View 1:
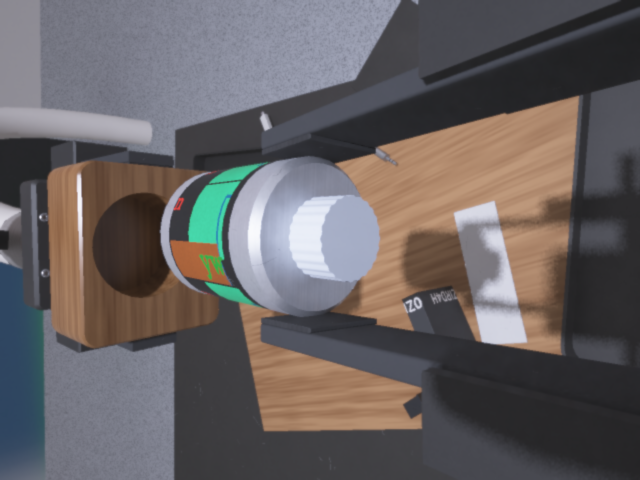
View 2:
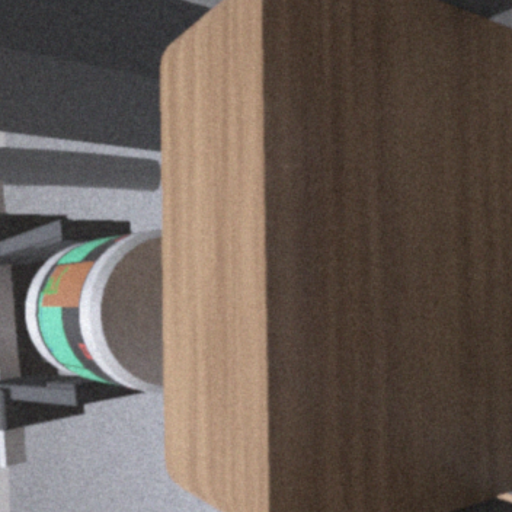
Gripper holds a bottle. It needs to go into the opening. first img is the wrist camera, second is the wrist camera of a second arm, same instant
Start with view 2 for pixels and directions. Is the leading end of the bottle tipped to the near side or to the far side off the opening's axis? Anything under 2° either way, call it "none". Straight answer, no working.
Far side
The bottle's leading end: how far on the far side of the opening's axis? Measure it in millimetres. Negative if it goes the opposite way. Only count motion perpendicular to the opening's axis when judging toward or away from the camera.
-3.3
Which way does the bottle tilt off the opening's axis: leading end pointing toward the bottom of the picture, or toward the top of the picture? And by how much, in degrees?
0°
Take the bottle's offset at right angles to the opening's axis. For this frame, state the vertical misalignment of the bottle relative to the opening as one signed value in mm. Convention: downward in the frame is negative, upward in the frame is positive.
-6.8 mm
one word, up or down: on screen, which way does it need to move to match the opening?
up
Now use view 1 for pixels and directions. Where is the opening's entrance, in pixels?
(147, 245)
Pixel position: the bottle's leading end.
(217, 233)
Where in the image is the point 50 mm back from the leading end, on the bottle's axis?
(306, 236)
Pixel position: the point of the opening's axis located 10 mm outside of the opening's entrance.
(158, 246)
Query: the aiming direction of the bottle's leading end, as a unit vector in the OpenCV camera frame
[-0.68, -0.03, 0.73]
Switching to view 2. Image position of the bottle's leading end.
(176, 310)
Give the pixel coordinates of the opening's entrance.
(305, 280)
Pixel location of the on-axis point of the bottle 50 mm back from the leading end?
(104, 309)
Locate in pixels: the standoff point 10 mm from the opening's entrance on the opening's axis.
(280, 281)
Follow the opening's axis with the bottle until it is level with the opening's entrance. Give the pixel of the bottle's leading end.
(291, 314)
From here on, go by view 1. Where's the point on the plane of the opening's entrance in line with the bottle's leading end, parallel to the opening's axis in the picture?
(140, 231)
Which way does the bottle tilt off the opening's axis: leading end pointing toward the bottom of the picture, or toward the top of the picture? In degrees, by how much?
0°
